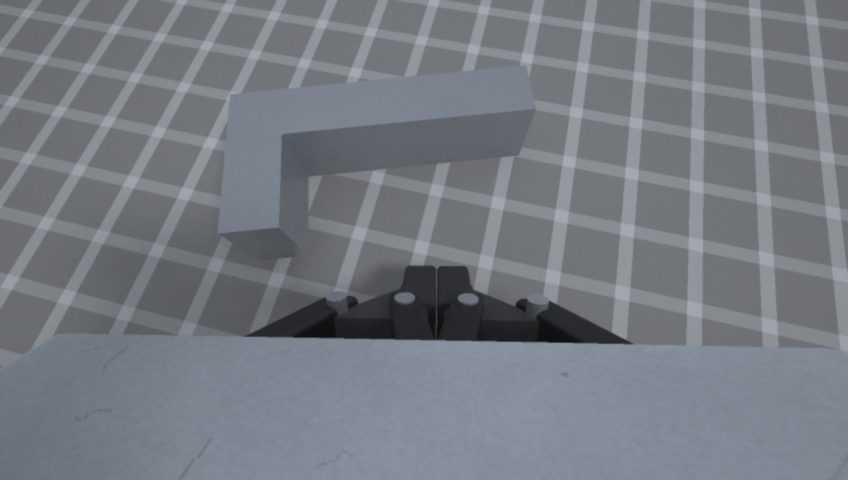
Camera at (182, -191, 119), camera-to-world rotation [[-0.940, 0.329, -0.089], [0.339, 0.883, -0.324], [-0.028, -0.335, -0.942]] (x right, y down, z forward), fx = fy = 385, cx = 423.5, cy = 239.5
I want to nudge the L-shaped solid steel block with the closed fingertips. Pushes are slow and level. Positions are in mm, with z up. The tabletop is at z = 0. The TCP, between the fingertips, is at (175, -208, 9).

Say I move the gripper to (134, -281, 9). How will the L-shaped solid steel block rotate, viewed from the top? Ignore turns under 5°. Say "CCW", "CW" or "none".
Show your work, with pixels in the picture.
The push goes from (436, 307) to (471, 74).
In the picture, it goes mostly up.
The center of mass is at (358, 144). Projected to the push's height, it's at (360, 151).
The push's line passes right of the center of mass.
Pushing up, right of the center of mass, turns it counterclockwise.
Answer: CCW

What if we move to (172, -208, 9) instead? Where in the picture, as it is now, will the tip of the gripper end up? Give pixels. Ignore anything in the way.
(445, 304)
